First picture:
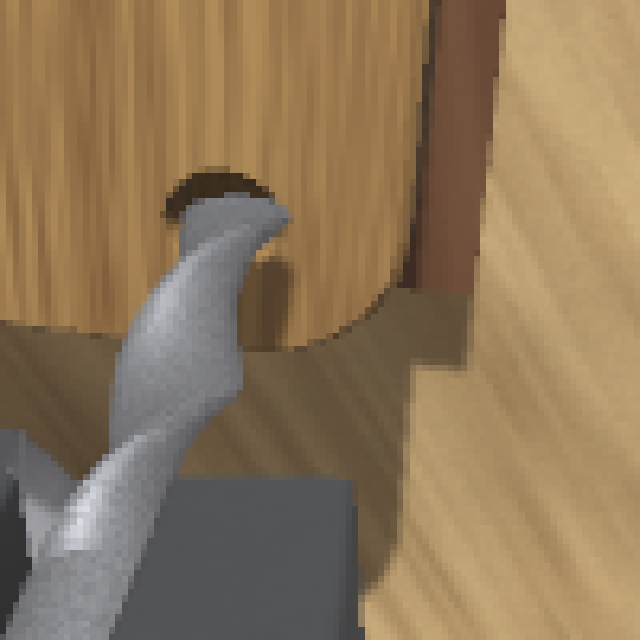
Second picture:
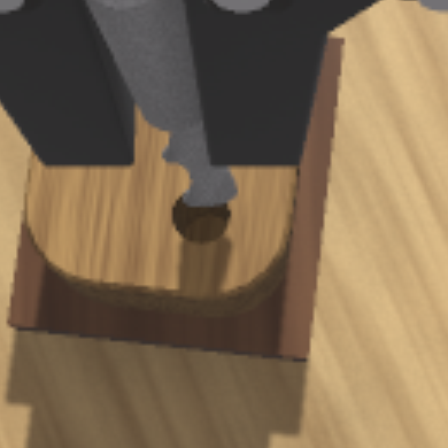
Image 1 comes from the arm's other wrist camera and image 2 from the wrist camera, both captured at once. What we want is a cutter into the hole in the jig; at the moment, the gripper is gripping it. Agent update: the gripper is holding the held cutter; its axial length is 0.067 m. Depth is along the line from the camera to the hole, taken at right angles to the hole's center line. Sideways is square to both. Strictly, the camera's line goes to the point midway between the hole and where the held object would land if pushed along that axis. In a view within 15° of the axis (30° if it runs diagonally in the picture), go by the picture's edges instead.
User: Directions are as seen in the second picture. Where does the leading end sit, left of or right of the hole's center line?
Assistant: Right
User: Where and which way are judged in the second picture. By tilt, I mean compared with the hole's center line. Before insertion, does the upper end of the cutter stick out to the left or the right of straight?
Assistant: left
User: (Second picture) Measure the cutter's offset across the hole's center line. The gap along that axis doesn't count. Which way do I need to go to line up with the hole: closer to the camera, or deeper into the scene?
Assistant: Closer to the camera.
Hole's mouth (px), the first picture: x=224, y=221
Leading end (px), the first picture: x=236, y=217
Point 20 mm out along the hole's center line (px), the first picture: x=170, y=396
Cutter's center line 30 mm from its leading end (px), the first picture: x=132, y=508
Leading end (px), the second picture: x=210, y=194
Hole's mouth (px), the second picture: x=201, y=215
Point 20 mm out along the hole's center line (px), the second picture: x=187, y=174
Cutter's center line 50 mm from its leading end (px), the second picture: x=155, y=47
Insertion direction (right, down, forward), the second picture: [0.00, 0.11, 0.99]
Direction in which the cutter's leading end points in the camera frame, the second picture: [0.03, 0.11, 0.99]
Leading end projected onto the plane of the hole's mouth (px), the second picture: x=212, y=199
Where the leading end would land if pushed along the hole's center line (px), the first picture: x=243, y=194
